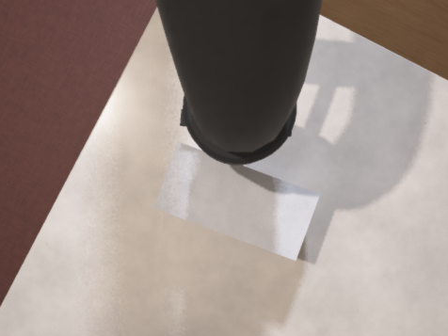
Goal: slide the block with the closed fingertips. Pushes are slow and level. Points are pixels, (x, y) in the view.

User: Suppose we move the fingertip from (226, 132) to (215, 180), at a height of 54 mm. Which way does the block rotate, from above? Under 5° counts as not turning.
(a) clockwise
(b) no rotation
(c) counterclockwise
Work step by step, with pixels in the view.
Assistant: In the view, it goes mostly down.
The center of mass is at (235, 198).
The push's line passes left of the center of mass.
Pushing down, left of the center of mass, turns it counterclockwise.
Answer: c
